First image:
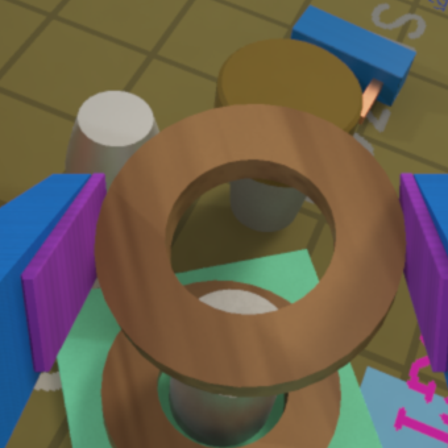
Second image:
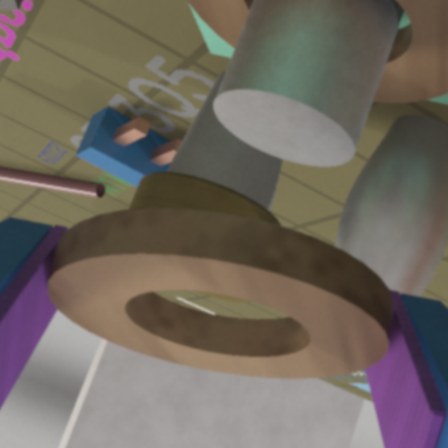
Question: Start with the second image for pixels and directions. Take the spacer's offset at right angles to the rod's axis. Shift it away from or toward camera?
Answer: Toward
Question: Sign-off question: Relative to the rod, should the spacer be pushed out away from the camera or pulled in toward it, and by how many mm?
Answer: In toward the camera, 5 mm
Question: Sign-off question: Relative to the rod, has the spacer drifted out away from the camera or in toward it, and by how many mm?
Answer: Out away from the camera, 5 mm
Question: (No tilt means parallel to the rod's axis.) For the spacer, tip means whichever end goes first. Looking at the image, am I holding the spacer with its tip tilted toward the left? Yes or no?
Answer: Yes
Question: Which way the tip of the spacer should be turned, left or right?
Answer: It should be turned to the right.
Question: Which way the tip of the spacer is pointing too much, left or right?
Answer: It points too much to the left.
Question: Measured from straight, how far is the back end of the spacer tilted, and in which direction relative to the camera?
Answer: 8.9°, toward the camera
